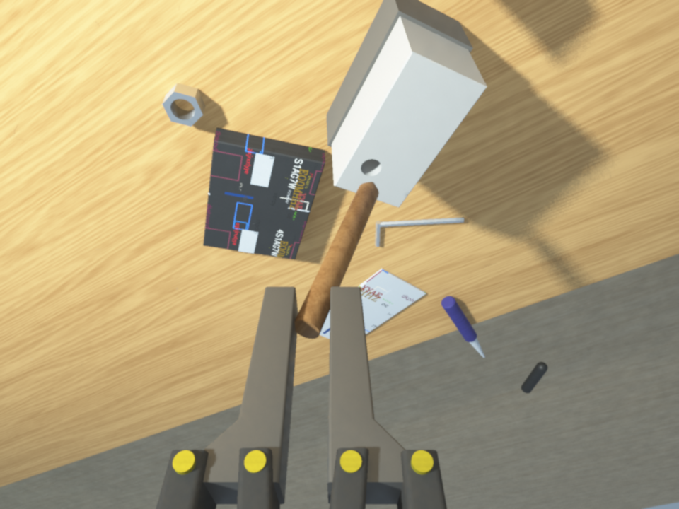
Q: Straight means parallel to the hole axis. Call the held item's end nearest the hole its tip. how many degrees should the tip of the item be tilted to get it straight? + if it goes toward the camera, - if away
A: +6°
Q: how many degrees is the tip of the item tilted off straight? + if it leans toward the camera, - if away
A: -6°
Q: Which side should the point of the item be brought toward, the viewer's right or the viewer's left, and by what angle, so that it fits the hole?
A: The viewer's left, 20°
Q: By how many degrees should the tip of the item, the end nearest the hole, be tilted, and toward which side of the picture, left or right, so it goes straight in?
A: 20° to the left
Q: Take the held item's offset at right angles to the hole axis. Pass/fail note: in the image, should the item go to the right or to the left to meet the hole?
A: To the right
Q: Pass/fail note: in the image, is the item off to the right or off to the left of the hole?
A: Off to the left
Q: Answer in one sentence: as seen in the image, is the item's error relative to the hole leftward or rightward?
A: Its error is leftward.
